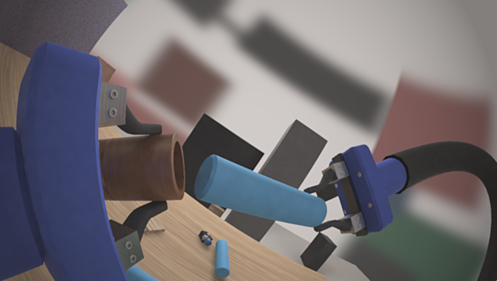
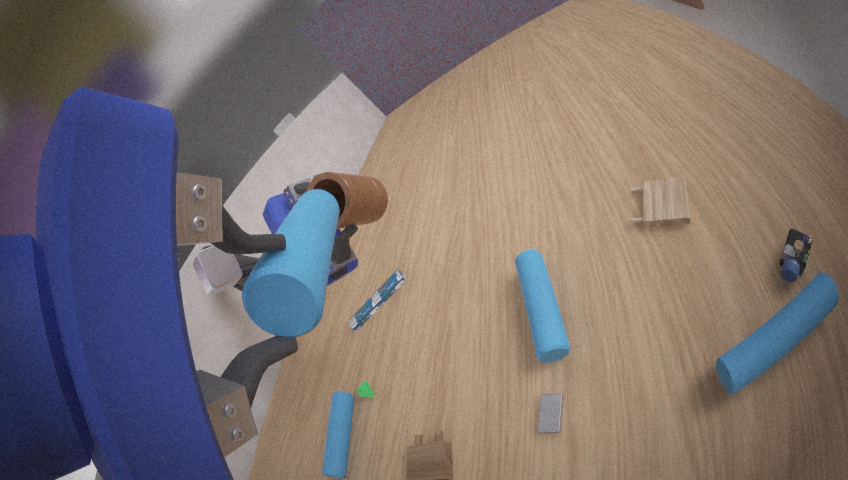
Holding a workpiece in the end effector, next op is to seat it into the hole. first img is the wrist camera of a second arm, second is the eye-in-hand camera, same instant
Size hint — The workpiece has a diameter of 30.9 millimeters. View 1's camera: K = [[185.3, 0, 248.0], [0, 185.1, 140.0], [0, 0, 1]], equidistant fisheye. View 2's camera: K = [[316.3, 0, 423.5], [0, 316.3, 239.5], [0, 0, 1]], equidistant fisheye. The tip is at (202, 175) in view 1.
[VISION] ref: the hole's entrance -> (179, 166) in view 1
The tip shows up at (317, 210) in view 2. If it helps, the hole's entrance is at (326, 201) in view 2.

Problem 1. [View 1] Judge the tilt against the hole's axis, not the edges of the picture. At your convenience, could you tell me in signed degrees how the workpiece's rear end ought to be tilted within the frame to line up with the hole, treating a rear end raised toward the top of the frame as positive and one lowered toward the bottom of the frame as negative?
+25°
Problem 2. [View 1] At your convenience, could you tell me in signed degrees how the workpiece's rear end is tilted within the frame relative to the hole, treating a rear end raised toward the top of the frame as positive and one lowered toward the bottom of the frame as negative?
-25°
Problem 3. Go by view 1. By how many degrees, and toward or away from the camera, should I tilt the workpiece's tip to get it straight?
23 degrees, away from the camera.
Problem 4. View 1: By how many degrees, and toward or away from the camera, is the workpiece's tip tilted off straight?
23 degrees, toward the camera.
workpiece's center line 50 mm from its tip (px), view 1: (263, 197)
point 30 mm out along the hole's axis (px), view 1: (225, 163)
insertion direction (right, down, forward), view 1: [-0.98, 0.07, -0.19]
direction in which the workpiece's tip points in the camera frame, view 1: [-0.80, -0.41, -0.44]
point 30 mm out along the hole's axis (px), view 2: (300, 201)
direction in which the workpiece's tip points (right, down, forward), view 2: [-0.20, -0.37, 0.91]
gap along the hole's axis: 15 mm
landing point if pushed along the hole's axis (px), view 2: (330, 209)
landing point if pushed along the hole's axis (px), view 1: (180, 177)
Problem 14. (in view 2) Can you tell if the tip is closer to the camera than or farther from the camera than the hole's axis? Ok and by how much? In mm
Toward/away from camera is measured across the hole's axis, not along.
closer, 2 mm
